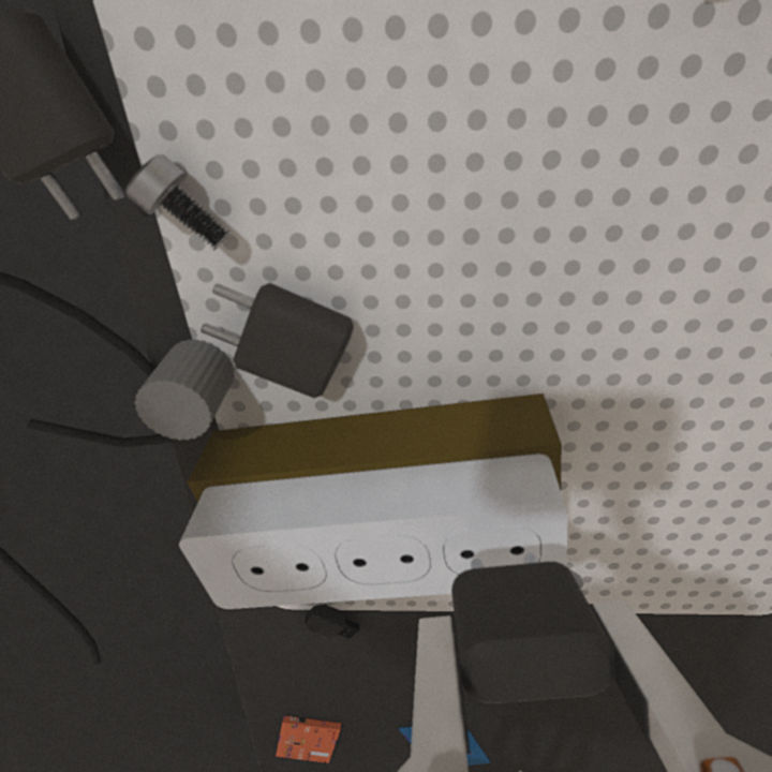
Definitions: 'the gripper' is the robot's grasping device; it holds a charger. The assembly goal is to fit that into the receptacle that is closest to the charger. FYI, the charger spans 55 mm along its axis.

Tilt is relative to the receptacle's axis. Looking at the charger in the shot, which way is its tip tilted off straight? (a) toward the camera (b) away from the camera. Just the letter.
b

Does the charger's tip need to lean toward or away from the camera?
It needs to lean toward the camera.

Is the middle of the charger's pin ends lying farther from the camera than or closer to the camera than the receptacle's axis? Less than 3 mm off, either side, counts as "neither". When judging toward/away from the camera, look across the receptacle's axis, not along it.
Closer

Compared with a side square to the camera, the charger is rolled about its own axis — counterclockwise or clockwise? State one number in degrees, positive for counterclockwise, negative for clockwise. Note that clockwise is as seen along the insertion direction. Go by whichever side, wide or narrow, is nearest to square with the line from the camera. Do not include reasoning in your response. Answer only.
-11.0

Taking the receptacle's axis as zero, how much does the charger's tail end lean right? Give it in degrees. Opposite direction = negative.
4.3

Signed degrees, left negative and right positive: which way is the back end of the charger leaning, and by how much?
+4.3°

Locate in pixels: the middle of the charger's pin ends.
(503,560)

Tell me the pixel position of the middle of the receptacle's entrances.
(492,552)

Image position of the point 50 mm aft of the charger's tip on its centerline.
(535,662)

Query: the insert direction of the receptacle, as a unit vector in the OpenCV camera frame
[0.03, -0.55, 0.83]

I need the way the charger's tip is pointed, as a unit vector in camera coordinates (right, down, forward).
[0.04, -0.16, 0.99]

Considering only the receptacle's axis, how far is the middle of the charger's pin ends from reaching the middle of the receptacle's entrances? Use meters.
0.0108 m

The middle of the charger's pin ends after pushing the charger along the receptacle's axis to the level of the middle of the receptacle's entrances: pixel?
(498,535)

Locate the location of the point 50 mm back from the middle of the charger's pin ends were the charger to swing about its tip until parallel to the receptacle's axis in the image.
(529,718)
